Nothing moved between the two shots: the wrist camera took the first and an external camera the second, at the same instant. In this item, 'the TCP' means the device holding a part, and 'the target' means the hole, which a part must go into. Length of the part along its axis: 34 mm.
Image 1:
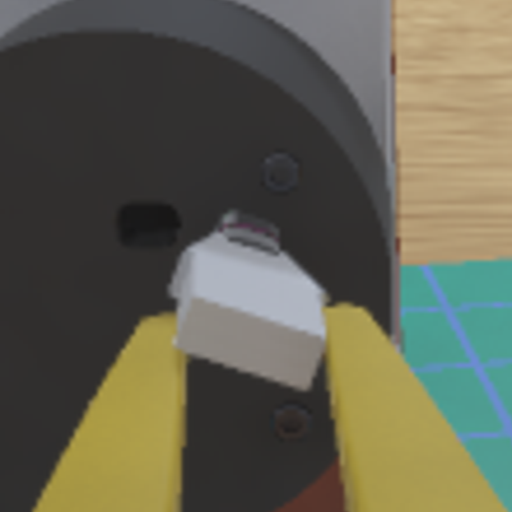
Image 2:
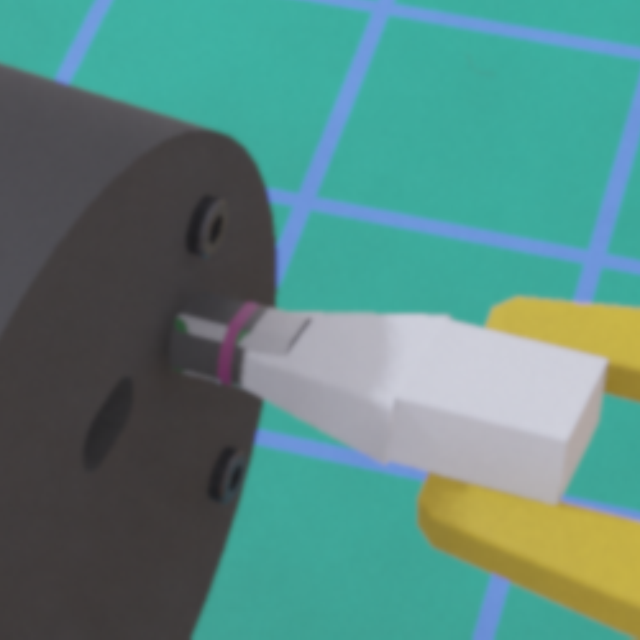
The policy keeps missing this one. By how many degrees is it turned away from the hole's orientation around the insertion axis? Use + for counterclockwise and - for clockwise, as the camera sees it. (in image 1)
-22°

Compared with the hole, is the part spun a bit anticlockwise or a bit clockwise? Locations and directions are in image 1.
clockwise

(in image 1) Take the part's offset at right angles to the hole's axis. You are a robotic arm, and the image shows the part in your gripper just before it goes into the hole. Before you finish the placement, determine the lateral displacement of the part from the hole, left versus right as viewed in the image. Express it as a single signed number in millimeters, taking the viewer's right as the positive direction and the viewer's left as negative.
+11.9 mm

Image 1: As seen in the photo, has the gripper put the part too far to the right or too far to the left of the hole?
It has put it too far to the right.

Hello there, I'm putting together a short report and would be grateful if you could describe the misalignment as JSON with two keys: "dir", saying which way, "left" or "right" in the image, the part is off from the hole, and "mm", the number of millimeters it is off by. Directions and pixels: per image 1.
{"dir": "right", "mm": 11.9}

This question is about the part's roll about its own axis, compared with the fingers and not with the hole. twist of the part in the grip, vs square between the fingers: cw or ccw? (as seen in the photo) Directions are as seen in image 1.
cw

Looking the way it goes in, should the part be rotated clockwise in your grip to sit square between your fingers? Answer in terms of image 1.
No

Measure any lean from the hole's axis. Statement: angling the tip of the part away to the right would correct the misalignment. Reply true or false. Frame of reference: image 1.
true
